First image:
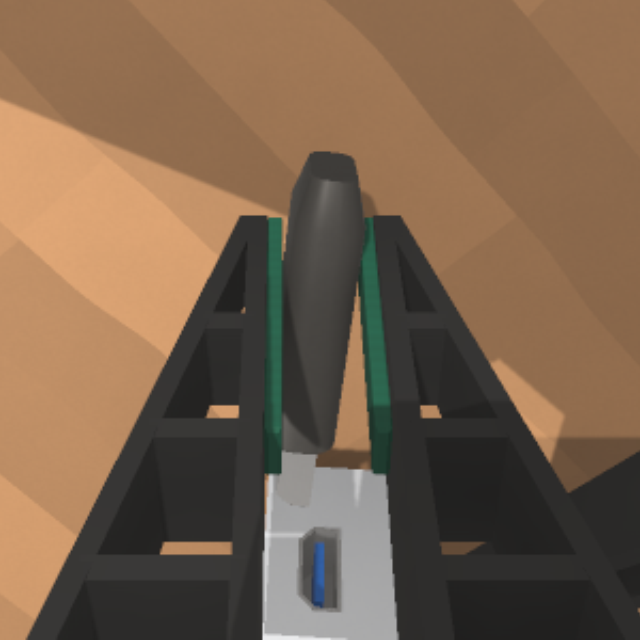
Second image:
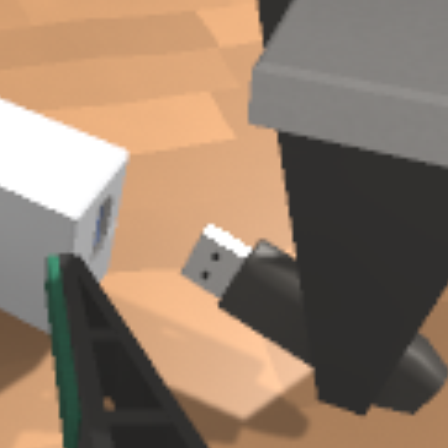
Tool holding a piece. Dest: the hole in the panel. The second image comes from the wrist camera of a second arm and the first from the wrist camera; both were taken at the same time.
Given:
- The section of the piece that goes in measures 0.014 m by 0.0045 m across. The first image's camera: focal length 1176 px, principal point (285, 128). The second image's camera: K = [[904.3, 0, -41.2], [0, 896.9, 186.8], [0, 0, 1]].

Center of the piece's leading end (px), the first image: (291, 476)
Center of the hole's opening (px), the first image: (319, 567)
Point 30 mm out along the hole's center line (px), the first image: (334, 407)
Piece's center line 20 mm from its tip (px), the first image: (308, 350)
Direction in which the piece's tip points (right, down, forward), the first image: [-0.11, 0.95, 0.30]
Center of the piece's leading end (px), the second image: (195, 246)
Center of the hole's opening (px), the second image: (102, 225)
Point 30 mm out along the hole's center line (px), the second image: (250, 292)
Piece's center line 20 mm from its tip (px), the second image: (291, 305)
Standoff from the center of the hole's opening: 17 mm
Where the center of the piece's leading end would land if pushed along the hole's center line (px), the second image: (114, 210)
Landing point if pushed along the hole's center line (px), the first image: (284, 565)
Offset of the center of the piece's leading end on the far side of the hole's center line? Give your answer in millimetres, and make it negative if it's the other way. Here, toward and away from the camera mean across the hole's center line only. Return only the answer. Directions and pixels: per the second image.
+3
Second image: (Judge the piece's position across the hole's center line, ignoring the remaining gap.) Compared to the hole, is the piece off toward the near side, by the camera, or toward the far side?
Toward the far side, 3 mm.
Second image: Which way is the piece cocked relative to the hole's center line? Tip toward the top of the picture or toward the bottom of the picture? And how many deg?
8 degrees up
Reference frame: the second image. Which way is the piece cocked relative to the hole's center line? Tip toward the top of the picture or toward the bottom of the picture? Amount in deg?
8 degrees up
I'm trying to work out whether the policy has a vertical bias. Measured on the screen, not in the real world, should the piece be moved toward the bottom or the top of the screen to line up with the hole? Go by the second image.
Bottom
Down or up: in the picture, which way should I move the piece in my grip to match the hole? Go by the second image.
down
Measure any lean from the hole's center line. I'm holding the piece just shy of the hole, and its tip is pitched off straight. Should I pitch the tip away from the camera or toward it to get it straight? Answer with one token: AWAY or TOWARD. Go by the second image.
AWAY
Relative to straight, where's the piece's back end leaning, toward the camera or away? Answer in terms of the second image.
It's leaning away from the camera.
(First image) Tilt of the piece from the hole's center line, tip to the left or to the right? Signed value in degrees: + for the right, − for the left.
-3
